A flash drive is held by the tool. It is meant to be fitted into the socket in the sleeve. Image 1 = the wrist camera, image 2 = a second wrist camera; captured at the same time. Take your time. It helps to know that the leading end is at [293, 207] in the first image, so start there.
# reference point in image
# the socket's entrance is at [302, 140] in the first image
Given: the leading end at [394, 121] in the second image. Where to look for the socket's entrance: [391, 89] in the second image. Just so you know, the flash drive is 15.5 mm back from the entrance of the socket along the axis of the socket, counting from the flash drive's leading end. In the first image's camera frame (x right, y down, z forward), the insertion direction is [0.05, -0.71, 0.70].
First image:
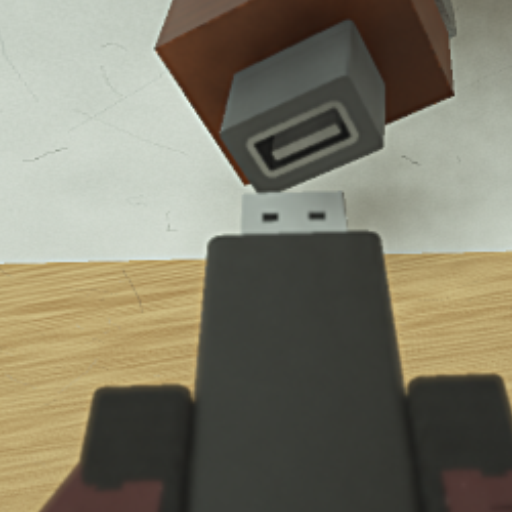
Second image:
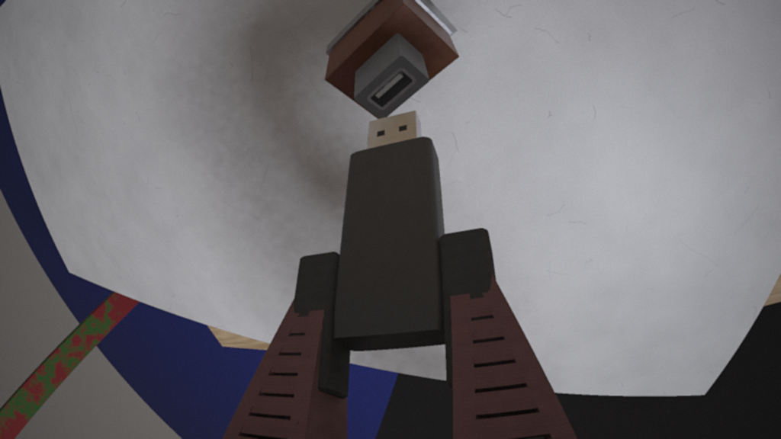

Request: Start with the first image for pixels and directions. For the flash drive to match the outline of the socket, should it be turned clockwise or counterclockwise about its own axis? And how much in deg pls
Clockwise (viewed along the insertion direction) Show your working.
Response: Across its leading end, its midline runs from [242, 209] to [343, 206]
Matched to the socket, that would run from [249, 228] to [338, 186]
So it's rolled about 27° clockwise
=> 27 degrees counterclockwise
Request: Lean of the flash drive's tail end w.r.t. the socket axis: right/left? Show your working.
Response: Leading end at [293, 207]
30 mm back along its center line: [298, 372]
If it were straight, that would be at [271, 386]
The difference has a component of 25.1 px right
At about 10.41 px/mm, that's 25.1 / 10.41 = 2.4 mm
Its tail end leans asin(2.4 / 30) = 5° that way, so its leading end points left
=> Right
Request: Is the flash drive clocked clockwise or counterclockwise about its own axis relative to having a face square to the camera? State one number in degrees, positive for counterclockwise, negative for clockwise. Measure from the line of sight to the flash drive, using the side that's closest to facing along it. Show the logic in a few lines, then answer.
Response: Across its leading end, its midline runs from [242, 209] to [343, 206]
Square to the camera, that would run from [242, 209] to [343, 206]
So it's rolled about 0°
=> 0
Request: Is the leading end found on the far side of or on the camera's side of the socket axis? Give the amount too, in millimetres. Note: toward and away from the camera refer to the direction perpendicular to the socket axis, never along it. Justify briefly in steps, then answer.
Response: The first image: leading end at [293, 207], socket at [302, 140]
The second image: leading end at [394, 121], socket at [391, 89]
Let g be the gap along the axis, d the offset away from the first image's camera, and s the offset to the right in the first image
s ≈ -0.1 mm
In the first image it looks 7.9 mm out along the axis: 0.51 g + 0.86 d = 7.9
In the second image it looks 8.0 mm out along the axis: 0.51 g - 0.85 d + 0.09 s = 8.0
Solving: g = 15.6 mm, d = -0.1 mm
=> 0.1 mm to the camera's side
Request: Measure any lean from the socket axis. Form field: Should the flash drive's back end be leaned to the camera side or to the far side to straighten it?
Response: The back end should be leaned 4° to the far side.
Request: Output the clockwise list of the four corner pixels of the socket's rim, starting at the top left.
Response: [252, 143], [335, 106], [352, 136], [270, 172]
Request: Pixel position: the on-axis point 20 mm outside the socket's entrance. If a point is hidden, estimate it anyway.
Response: [291, 231]
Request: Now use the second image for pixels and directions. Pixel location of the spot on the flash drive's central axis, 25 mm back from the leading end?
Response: [393, 203]
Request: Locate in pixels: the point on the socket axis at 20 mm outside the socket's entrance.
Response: [395, 132]
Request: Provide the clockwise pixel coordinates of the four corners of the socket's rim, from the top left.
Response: [369, 98], [401, 70], [413, 80], [382, 107]
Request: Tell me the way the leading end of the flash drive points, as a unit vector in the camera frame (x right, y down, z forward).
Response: [0.02, -0.82, 0.57]
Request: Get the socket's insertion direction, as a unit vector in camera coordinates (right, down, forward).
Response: [-0.05, -0.77, 0.64]
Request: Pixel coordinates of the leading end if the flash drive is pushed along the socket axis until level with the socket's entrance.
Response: [391, 89]
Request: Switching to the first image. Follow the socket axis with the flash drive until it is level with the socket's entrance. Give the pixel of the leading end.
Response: [301, 139]
